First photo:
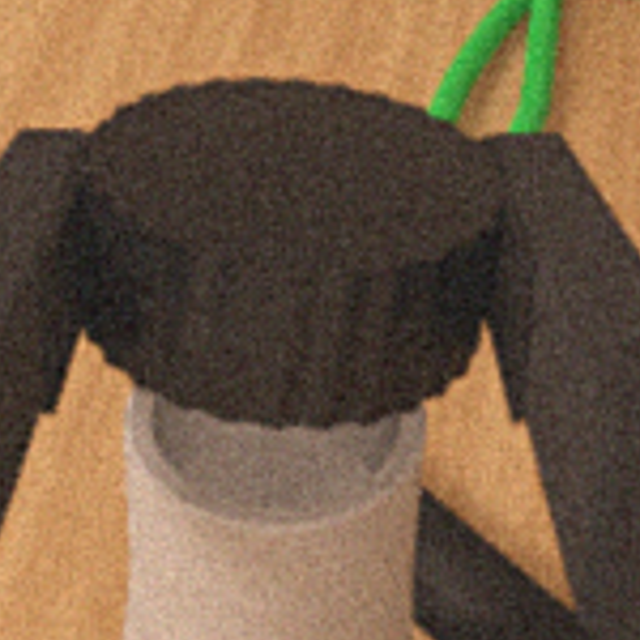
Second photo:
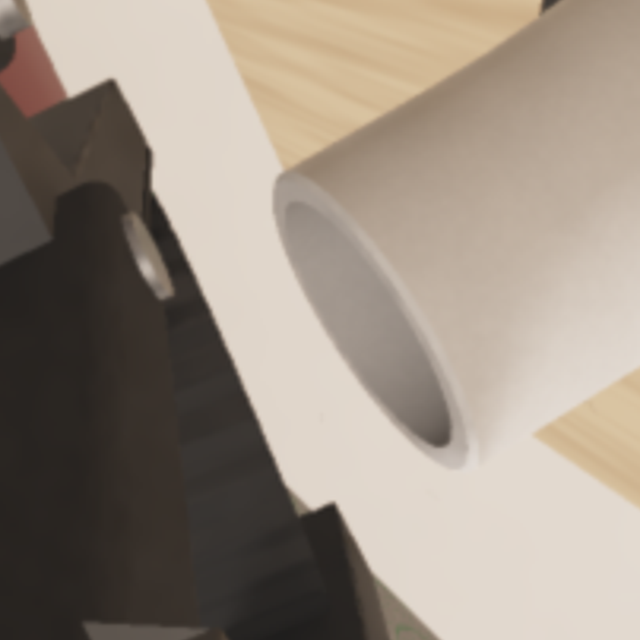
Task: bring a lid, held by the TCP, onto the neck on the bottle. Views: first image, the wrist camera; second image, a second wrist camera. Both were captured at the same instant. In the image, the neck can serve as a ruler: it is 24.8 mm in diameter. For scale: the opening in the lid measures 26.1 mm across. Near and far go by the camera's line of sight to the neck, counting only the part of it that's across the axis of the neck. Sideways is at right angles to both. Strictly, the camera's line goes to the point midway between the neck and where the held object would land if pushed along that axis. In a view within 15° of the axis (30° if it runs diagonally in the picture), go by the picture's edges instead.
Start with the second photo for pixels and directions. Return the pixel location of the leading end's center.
[237, 391]
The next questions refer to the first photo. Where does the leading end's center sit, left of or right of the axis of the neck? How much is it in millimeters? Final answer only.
0 mm
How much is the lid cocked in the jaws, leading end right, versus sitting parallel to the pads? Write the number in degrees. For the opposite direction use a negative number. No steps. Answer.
-5
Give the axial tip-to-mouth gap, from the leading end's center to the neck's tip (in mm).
11
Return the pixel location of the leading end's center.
[278, 310]
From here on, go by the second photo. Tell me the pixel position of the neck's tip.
[364, 322]
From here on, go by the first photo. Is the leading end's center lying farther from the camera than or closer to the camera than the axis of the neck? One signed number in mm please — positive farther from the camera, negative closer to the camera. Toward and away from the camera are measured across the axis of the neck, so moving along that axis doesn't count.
1
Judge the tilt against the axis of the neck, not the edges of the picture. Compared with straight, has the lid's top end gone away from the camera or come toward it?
Away
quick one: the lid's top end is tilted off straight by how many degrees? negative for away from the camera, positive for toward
-10°
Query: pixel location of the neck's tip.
[275, 415]
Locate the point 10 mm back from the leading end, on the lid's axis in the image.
[293, 199]
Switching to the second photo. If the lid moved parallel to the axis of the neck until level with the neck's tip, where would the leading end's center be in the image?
[357, 319]
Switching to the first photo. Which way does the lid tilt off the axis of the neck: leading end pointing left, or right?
left
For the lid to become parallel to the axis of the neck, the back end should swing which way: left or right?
left
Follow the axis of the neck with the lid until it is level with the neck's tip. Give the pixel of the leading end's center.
[276, 404]
